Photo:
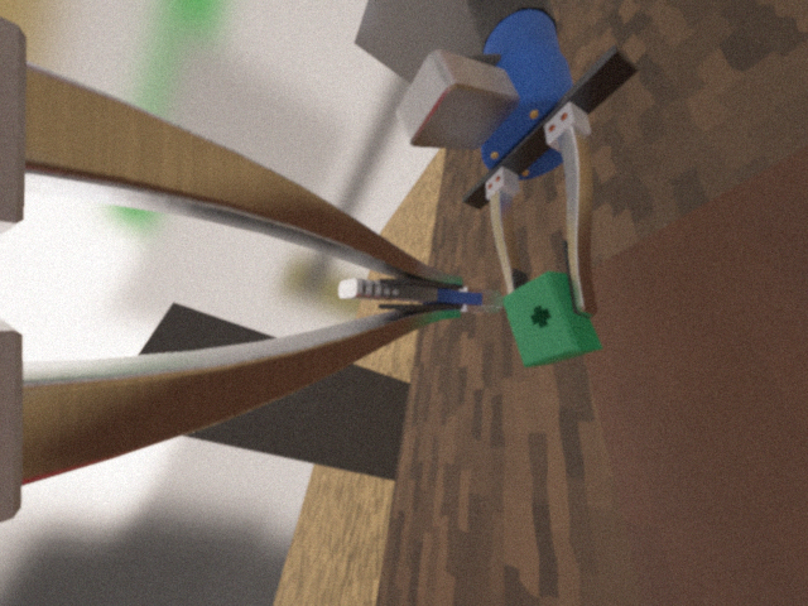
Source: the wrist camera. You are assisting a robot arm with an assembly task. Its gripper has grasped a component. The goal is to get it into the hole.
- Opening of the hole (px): [540, 316]
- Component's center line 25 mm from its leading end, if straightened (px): [452, 300]

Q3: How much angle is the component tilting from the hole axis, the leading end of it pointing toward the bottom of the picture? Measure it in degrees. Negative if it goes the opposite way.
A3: 2

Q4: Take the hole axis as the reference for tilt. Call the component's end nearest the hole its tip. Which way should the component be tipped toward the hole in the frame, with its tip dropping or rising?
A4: rising

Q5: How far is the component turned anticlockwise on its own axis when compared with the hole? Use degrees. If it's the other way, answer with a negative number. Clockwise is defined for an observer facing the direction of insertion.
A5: -23
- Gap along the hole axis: 24.4 mm

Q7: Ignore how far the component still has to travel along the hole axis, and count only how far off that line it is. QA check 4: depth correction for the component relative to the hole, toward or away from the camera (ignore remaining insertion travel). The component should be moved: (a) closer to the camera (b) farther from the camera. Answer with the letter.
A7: a
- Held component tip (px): [497, 302]
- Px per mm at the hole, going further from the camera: 1.9

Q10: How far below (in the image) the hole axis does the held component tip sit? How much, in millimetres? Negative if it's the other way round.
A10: -6.1
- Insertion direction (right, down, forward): [0.87, 0.03, 0.49]

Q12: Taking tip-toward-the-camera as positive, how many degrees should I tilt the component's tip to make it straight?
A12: 3 degrees

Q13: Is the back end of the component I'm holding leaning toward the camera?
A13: Yes.
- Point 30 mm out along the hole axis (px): [494, 316]
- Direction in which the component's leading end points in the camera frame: [0.84, 0.06, 0.54]
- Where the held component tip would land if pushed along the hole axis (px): [533, 303]
